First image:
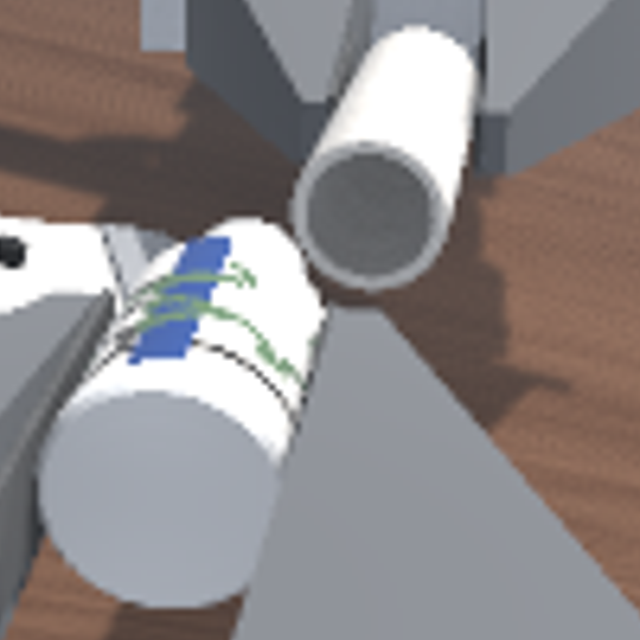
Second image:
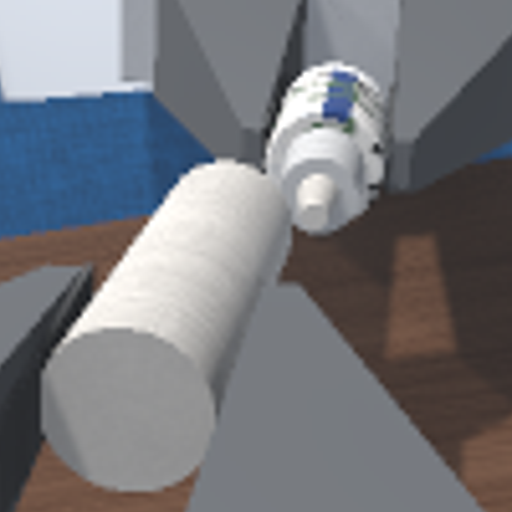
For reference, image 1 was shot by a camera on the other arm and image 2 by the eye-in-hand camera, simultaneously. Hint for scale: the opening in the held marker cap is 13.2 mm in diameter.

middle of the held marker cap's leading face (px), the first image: x=369, y=216
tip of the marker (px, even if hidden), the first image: x=260, y=240
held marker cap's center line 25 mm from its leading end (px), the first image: x=394, y=151
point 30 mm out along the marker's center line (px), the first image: x=292, y=155
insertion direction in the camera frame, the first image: [-0.02, 0.43, -0.90]
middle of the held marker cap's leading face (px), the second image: x=229, y=224
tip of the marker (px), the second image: x=314, y=216
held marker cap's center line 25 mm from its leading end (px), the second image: x=190, y=294
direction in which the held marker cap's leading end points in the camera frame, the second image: [0.08, -0.42, 0.90]
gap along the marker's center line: 8.0 mm
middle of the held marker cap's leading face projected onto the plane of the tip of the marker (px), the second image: x=236, y=206
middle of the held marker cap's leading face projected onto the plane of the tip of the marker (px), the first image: x=364, y=241

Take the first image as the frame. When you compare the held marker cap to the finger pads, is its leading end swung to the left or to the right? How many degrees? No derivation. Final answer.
3° left

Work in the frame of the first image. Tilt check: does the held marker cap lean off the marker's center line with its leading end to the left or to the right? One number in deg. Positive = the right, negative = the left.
-3

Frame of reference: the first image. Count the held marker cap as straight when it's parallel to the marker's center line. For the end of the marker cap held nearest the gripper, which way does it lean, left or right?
right

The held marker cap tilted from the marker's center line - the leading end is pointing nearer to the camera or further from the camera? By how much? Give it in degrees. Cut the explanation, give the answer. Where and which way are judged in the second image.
1° nearer

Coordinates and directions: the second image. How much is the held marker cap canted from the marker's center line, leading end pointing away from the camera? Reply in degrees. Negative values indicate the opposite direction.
-1
